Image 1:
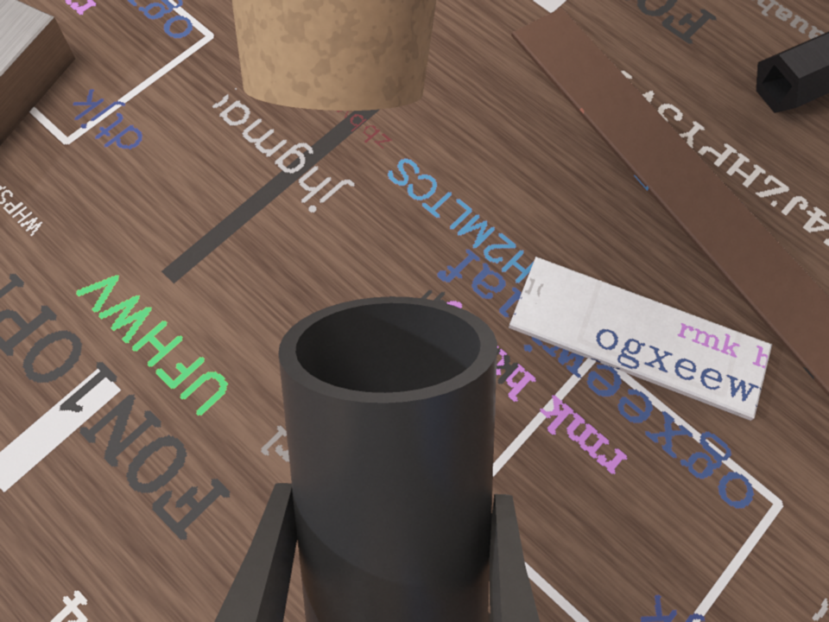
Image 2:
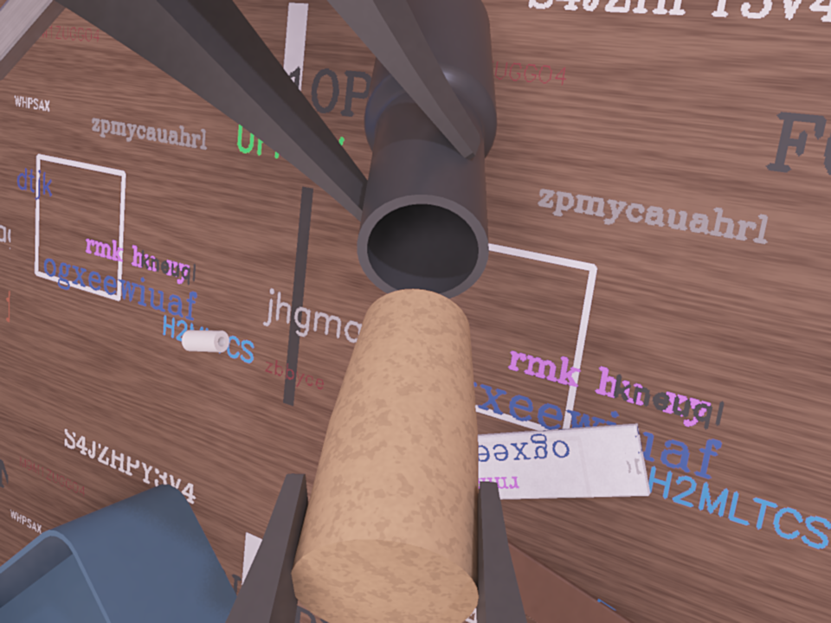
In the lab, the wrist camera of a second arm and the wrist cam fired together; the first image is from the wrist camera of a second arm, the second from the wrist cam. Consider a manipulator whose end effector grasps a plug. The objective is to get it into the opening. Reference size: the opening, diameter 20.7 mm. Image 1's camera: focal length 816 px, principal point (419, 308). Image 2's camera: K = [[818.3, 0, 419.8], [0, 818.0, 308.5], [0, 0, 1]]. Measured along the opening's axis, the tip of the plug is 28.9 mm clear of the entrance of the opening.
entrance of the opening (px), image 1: (388, 343)
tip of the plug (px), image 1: (334, 90)
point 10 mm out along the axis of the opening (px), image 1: (385, 261)
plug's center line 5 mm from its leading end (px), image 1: (334, 33)
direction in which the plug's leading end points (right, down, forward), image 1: [-0.05, 0.90, 0.44]
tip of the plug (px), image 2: (416, 329)
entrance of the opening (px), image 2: (422, 251)
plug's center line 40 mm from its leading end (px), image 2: (387, 564)
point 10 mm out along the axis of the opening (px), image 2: (420, 284)
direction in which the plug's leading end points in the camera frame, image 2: [0.08, -0.67, 0.74]
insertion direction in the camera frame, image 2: [0.04, -0.63, 0.77]
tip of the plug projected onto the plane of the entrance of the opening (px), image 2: (423, 225)
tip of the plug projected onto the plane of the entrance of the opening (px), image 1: (350, 362)
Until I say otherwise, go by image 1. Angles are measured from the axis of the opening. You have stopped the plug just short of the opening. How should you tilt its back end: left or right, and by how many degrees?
Left, 4°
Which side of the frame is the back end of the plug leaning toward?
Right
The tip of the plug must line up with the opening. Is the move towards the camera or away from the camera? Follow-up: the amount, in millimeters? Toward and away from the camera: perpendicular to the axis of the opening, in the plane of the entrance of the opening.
away, 4 mm
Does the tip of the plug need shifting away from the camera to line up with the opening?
yes
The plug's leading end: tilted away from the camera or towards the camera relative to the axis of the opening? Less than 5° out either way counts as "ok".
ok
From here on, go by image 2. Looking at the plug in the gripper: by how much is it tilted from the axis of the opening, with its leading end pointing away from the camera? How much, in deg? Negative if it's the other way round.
-3
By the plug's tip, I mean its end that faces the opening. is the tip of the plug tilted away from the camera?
no
